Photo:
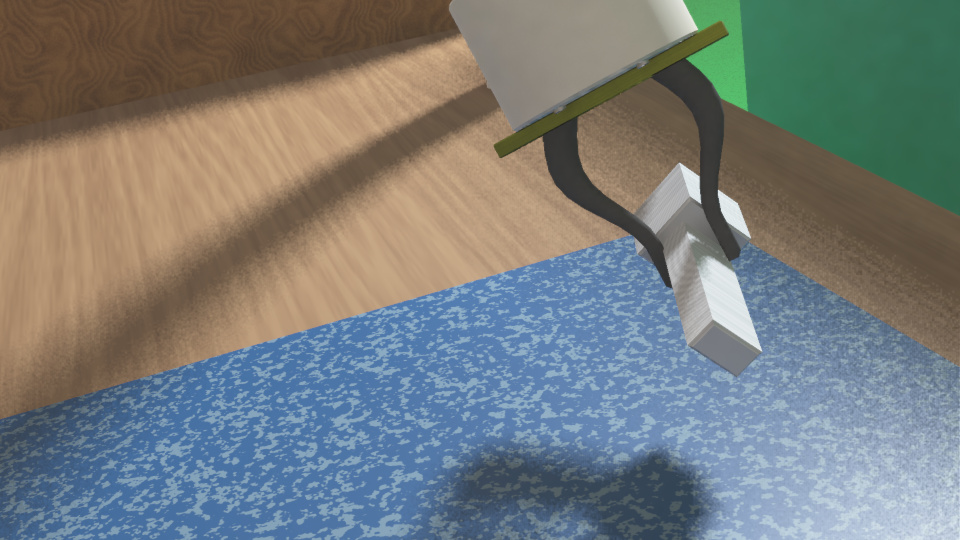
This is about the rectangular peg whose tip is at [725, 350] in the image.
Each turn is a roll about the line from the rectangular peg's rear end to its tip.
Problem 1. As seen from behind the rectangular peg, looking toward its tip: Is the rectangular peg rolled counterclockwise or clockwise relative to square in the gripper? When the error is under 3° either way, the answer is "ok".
Clockwise

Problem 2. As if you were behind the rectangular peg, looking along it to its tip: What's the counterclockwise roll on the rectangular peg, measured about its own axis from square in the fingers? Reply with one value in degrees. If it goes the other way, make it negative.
-22.5

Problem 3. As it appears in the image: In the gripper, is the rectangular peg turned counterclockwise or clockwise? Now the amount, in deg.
Counterclockwise, 22.5°
